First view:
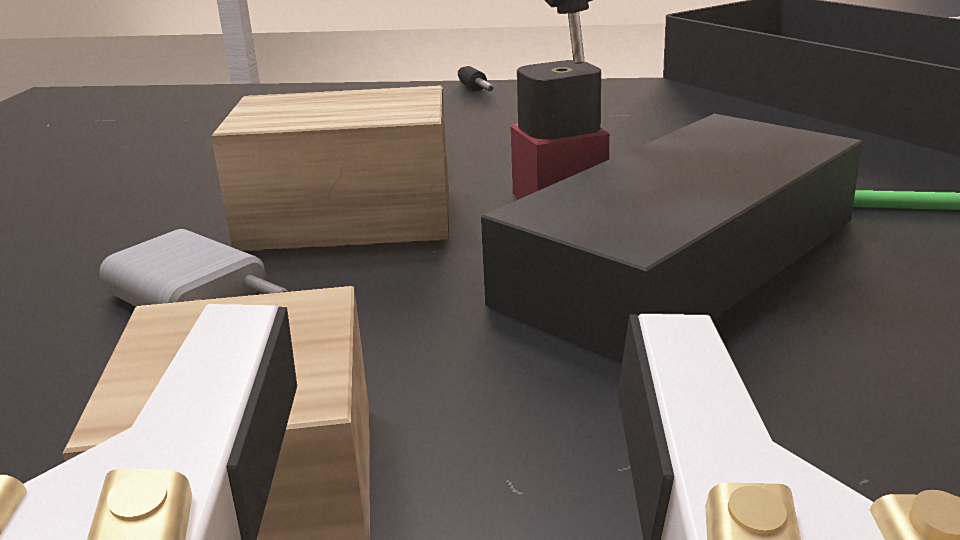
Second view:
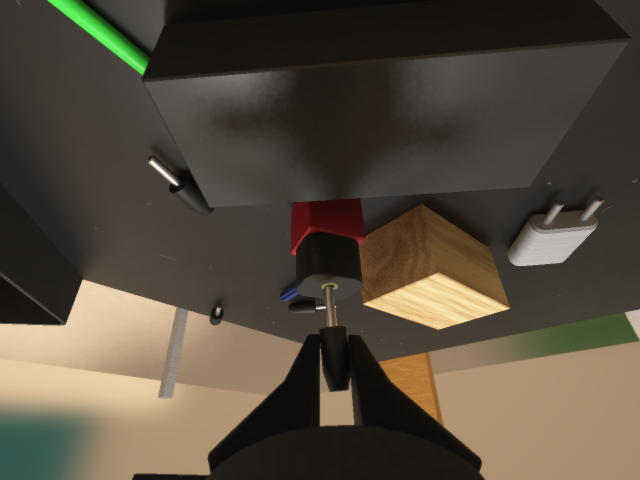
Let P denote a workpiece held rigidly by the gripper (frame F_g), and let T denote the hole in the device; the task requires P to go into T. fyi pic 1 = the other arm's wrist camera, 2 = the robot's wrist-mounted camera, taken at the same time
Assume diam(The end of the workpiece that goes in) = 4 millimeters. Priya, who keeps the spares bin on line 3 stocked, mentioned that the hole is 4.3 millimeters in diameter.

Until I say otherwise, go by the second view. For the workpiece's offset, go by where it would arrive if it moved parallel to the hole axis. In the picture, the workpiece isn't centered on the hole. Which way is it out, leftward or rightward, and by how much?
Leftward, 1 mm
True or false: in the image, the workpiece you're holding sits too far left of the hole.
True
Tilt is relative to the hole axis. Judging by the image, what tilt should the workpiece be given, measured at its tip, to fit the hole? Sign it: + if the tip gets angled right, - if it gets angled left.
3°
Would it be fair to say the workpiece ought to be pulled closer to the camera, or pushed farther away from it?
pushed
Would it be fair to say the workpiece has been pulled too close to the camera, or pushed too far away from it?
pulled
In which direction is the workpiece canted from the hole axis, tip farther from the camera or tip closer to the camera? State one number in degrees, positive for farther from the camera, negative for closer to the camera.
-6
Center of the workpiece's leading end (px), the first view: (579, 62)
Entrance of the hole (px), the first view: (561, 70)
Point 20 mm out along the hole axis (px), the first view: (561, 12)
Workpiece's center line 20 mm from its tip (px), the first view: (572, 4)
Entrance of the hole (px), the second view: (329, 286)
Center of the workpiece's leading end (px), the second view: (327, 286)
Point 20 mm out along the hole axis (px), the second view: (332, 330)
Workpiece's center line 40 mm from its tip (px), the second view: (338, 388)
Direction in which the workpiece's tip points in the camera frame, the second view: [-0.08, -0.89, 0.45]
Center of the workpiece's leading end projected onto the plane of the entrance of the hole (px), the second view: (327, 279)
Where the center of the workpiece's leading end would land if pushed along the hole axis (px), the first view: (579, 72)
